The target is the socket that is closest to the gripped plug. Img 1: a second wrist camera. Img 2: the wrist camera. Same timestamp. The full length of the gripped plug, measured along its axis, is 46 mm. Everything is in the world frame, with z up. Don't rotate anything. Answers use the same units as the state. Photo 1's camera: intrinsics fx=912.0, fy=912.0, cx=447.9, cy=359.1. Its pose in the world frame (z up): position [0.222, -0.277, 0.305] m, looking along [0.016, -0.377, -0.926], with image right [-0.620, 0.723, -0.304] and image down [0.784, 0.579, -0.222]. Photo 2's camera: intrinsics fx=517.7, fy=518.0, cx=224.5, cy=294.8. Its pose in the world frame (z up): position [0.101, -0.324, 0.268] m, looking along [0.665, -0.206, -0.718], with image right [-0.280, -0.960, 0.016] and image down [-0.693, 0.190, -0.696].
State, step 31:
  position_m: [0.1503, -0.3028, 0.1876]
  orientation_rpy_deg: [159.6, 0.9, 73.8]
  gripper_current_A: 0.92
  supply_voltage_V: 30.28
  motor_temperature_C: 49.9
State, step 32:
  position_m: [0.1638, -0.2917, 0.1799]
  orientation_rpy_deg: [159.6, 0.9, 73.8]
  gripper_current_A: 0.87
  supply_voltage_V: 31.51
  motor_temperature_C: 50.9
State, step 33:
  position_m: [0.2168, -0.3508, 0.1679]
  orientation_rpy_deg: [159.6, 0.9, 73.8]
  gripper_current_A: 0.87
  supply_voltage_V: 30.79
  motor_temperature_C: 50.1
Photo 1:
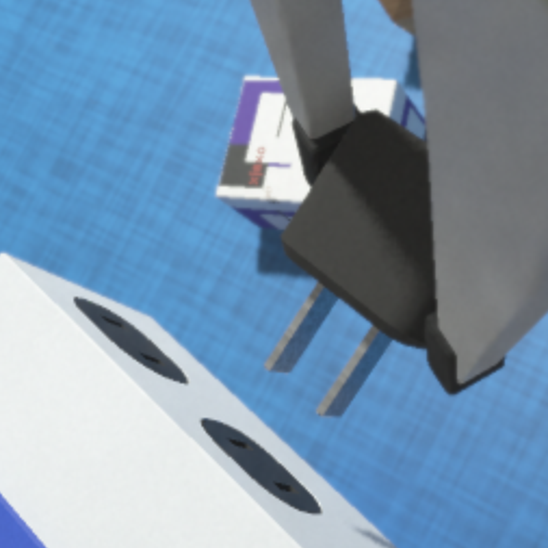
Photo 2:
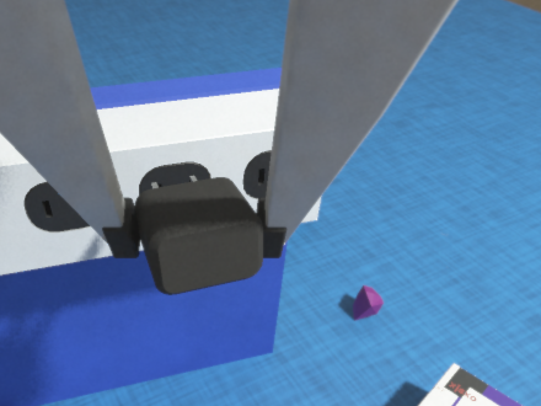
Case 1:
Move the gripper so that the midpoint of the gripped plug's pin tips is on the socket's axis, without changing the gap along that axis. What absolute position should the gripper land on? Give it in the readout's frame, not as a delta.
[0.2168, -0.3545, 0.1553]

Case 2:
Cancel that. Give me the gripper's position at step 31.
[0.1503, -0.3028, 0.1876]

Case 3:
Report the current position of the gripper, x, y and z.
[0.2168, -0.3508, 0.1679]
